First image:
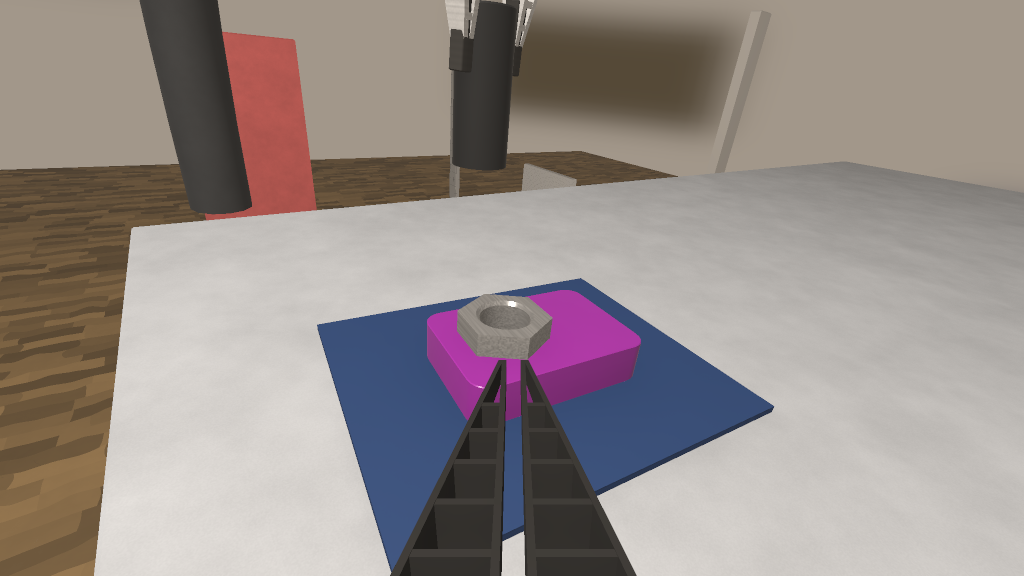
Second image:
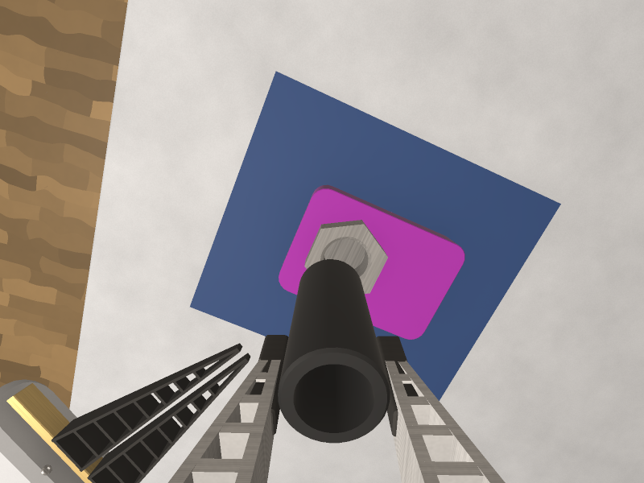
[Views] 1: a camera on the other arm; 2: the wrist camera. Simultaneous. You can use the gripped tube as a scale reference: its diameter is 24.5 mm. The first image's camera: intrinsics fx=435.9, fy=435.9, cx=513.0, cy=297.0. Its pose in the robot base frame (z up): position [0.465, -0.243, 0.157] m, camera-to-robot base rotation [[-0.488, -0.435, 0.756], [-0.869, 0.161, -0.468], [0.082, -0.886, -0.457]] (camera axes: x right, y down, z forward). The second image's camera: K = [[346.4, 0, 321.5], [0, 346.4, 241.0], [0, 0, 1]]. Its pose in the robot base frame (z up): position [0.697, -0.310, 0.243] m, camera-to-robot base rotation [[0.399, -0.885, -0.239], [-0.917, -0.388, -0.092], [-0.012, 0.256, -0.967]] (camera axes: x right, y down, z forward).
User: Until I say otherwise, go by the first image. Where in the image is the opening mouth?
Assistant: (505, 314)

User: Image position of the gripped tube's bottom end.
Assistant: (479, 164)

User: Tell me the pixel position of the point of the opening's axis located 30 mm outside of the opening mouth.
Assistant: (509, 263)

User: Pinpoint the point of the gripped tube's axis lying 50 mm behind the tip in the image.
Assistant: (484, 38)

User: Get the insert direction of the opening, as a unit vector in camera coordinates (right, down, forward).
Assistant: [-0.08, 0.89, 0.46]

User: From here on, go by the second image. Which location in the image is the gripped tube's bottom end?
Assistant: (330, 289)

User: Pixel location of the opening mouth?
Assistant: (346, 261)

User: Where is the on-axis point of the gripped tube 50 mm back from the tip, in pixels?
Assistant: (332, 367)

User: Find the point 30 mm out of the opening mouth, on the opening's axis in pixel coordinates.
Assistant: (349, 279)

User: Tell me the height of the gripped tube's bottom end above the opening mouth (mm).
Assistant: 77.3 mm

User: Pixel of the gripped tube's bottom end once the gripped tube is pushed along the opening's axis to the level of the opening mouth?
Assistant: (328, 239)

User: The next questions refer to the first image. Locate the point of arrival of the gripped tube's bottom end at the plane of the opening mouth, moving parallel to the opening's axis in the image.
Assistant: (472, 311)

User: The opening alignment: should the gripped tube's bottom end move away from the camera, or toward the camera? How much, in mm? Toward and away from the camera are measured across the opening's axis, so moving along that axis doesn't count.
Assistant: Toward, 0.4 mm
